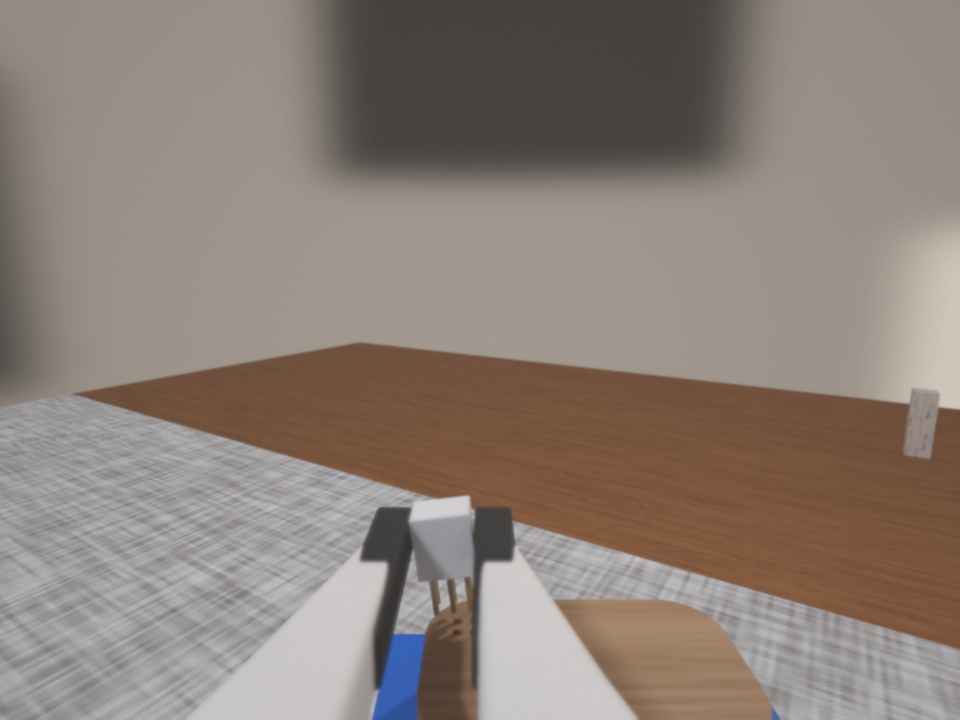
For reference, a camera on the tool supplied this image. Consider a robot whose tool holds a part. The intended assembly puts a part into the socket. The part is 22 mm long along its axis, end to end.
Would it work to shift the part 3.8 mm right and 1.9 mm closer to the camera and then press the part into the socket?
Not yet. Swing the part's top 7° right, pivoting on its tip. Then make that move, and guide it straight in.
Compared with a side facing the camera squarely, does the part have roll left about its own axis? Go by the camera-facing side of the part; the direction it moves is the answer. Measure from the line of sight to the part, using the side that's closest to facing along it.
yes
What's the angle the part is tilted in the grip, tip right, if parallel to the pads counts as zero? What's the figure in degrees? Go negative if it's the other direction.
7
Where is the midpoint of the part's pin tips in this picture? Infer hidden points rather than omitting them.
(454, 606)
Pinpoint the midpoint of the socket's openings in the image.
(473, 626)
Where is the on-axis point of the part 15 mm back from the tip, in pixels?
(444, 539)
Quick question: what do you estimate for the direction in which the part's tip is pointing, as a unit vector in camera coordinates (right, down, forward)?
[0.12, 0.97, 0.19]
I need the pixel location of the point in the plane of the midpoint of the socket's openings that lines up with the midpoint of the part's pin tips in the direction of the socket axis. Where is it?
(454, 620)
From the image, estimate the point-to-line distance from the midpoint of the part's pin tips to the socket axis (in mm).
4.3
